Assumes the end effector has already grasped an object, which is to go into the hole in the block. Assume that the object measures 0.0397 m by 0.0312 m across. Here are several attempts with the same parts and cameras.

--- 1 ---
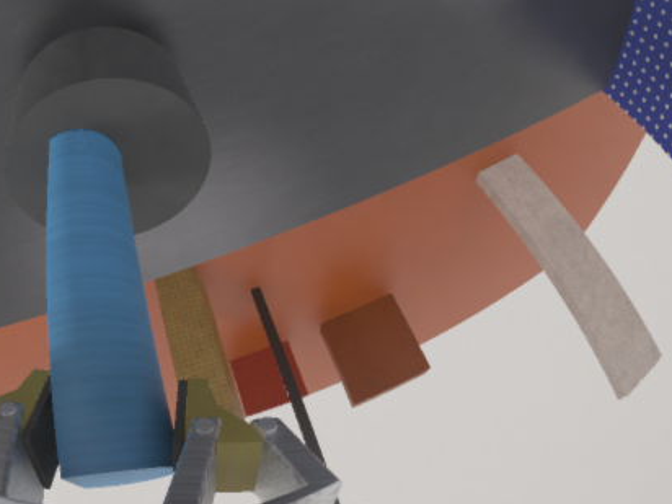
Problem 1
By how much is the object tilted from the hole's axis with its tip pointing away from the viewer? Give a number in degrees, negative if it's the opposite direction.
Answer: 0.0
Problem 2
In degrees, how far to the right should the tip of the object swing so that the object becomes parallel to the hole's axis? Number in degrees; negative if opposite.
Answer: -0.1
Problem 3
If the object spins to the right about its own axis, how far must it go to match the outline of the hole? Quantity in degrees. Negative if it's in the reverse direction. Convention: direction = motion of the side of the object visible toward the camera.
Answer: 0.0
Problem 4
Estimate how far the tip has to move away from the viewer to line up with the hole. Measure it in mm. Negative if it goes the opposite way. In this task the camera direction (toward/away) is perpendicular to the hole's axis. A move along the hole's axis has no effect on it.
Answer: 0
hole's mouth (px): [79, 163]

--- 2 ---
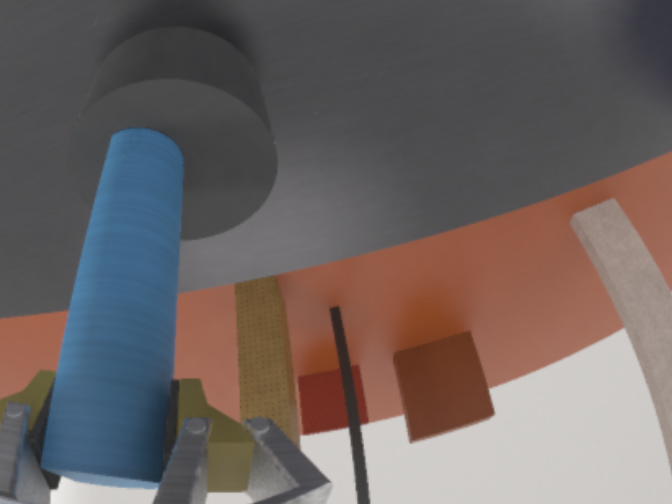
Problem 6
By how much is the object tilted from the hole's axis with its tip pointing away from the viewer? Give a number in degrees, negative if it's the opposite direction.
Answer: 0.0
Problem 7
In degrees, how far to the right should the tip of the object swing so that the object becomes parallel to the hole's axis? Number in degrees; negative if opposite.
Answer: 0.0
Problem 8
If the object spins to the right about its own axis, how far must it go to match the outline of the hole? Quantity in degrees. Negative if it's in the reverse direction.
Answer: 0.0
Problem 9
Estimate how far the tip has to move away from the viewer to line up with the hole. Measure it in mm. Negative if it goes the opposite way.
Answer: 0
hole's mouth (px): [141, 162]

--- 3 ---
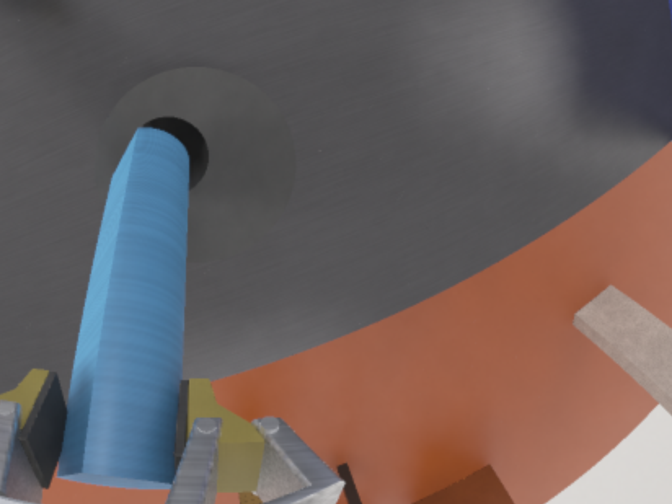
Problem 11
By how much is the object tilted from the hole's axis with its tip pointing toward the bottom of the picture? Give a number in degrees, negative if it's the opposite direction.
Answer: -26.5
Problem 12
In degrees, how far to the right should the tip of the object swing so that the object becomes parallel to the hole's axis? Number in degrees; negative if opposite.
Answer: -2.3
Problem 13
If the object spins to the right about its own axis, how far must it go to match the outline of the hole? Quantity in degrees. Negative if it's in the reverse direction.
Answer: -29.6
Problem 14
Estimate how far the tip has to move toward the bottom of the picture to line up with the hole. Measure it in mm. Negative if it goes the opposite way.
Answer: 0
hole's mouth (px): [167, 157]

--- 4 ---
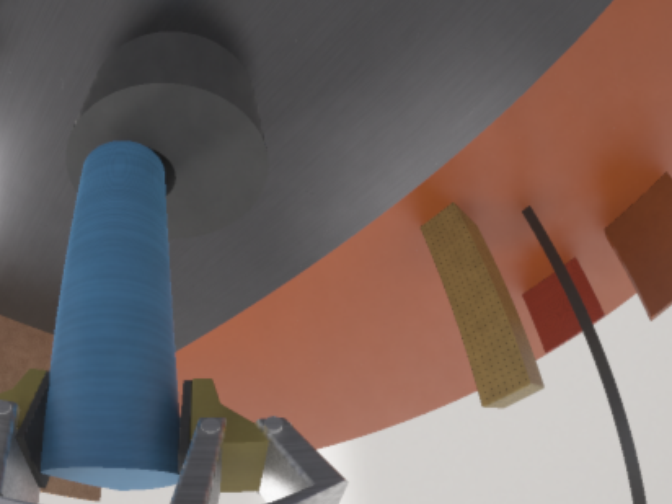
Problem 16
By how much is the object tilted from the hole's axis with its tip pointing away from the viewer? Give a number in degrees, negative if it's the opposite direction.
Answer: 5.2
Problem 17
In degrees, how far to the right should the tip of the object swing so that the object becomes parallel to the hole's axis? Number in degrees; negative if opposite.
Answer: 4.7
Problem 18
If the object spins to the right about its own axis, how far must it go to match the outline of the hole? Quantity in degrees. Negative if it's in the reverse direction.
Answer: -6.7
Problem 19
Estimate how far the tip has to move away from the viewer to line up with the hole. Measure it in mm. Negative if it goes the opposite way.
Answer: 5
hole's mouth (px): [136, 176]

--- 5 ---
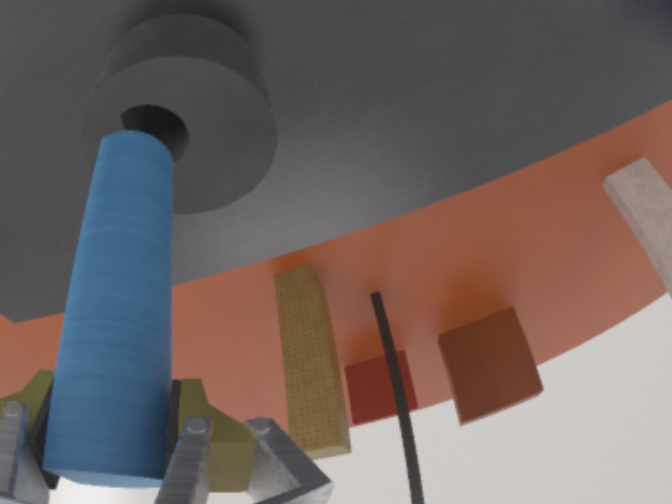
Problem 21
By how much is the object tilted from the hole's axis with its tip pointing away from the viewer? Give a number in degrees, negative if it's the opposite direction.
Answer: 1.1
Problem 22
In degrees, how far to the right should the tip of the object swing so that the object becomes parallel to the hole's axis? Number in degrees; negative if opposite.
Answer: 2.3
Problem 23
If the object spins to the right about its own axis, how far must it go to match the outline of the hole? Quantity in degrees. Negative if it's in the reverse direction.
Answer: -7.1
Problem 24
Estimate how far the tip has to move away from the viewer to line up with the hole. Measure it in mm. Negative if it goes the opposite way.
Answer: -2
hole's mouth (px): [149, 138]

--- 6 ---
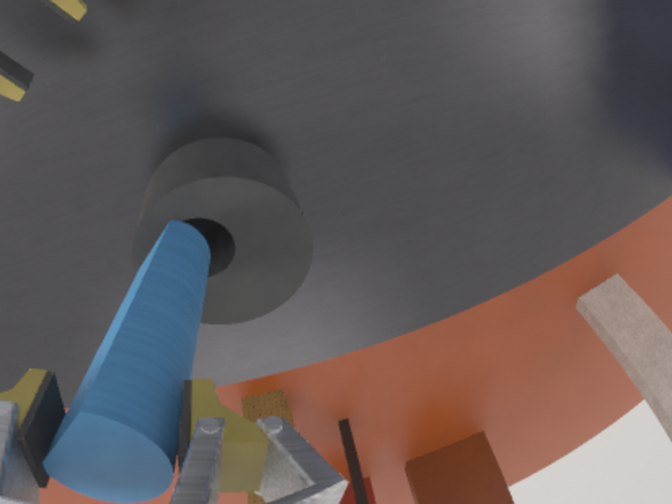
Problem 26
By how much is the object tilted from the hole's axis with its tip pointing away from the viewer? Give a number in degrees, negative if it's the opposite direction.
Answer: 11.2
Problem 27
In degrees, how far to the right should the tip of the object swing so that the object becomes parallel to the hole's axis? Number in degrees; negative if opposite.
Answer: -5.3
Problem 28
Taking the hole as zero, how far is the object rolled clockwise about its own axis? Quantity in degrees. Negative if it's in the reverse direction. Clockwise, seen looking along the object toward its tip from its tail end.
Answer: 31.9
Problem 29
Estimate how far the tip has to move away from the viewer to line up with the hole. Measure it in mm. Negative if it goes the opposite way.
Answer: -1
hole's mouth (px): [198, 249]

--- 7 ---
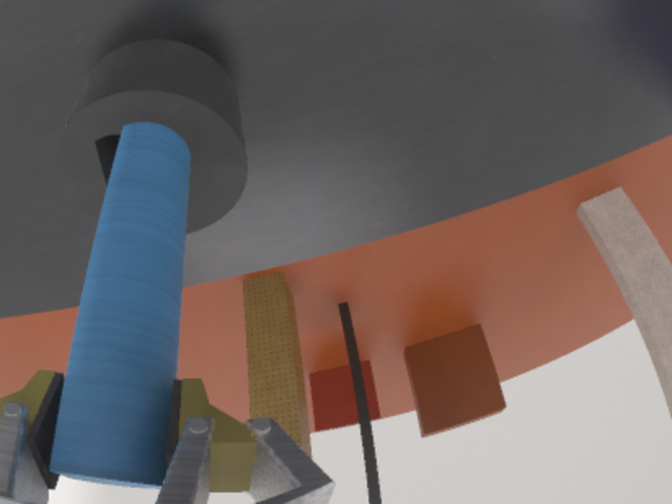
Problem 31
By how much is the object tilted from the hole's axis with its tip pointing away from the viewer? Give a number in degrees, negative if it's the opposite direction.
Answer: -2.0
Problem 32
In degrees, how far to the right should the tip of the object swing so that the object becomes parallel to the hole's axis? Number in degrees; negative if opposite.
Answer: -0.8
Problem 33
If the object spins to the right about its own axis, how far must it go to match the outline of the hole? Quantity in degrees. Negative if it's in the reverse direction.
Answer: -10.7
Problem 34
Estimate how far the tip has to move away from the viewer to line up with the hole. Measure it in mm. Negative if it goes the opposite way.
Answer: 20
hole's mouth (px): [122, 165]

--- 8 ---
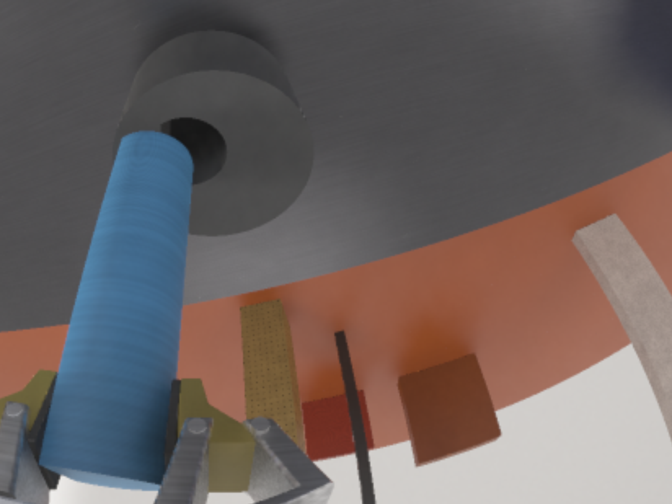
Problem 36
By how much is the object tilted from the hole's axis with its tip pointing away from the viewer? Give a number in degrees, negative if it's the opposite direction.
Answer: -3.4
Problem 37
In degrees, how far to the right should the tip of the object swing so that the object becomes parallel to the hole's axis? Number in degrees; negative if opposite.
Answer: -1.4
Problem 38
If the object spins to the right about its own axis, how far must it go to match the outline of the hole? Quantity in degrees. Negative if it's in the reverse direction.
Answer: 0.6
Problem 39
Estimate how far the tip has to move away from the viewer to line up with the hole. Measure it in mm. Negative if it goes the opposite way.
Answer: -2
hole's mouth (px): [186, 153]
